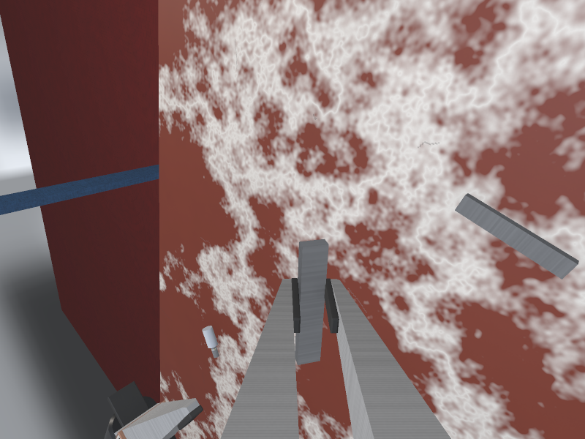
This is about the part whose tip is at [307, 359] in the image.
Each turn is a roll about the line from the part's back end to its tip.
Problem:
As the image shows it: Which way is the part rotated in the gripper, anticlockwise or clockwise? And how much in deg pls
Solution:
14° anticlockwise
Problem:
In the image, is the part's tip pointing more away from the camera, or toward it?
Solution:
Away
